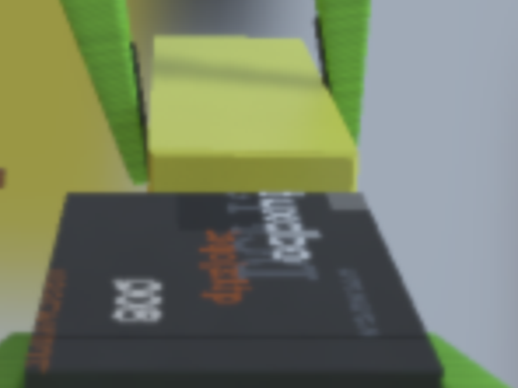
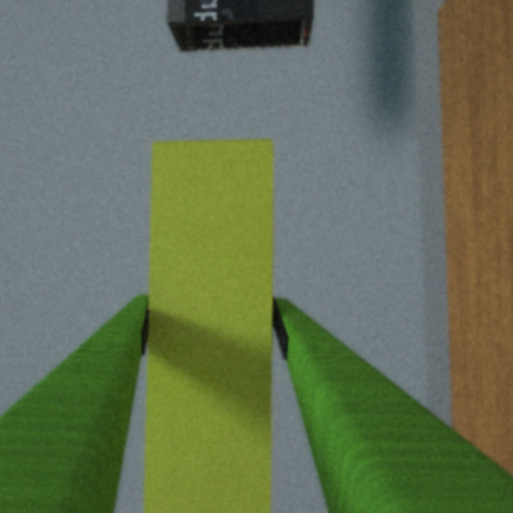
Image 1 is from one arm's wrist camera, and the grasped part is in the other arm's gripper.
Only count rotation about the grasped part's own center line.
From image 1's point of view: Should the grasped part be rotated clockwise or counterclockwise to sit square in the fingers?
Counterclockwise

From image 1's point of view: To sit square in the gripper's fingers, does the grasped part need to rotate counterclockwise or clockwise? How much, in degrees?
Counterclockwise, 9.4°

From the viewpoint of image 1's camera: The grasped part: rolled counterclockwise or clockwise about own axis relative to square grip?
Clockwise
